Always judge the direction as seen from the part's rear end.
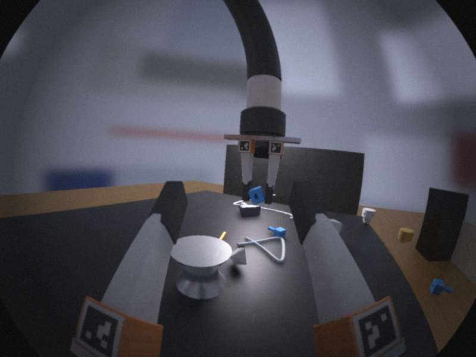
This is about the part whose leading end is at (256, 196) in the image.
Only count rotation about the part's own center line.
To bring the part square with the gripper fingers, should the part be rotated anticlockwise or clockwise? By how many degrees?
anticlockwise, 26°
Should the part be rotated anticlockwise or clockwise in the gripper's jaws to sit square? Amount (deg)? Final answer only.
anticlockwise, 26°
